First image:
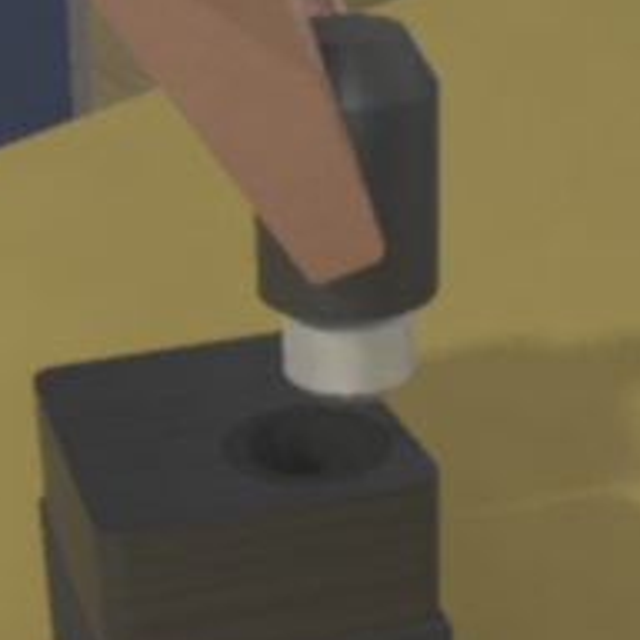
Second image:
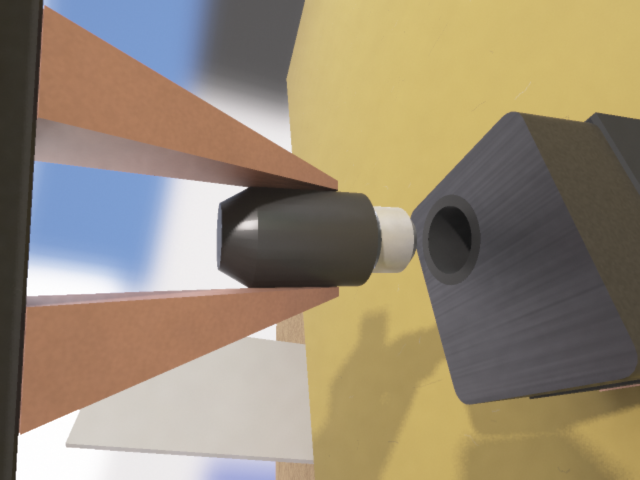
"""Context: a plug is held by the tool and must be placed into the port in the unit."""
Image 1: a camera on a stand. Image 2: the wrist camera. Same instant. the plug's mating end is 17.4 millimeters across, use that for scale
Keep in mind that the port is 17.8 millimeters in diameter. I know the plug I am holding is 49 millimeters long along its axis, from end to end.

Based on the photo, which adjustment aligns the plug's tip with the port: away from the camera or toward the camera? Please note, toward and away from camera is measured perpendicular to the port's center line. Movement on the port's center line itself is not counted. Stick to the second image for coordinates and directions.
toward
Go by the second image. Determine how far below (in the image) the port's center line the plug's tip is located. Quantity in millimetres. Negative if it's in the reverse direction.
0
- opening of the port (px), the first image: (307, 444)
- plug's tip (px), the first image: (349, 383)
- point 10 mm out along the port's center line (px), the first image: (304, 378)
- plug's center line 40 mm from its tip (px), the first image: (343, 95)
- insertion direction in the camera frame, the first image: [0.05, 0.92, 0.39]
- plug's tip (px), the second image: (404, 240)
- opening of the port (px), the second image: (448, 239)
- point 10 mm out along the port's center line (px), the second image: (414, 239)
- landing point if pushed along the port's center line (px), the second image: (434, 241)
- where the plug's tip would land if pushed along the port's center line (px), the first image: (351, 445)
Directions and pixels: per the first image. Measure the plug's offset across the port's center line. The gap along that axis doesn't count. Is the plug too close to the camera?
Yes.
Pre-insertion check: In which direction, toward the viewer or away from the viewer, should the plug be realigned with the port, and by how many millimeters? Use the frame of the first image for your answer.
Away from the viewer, 1 mm
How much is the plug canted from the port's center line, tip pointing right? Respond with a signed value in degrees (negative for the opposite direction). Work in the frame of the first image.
0
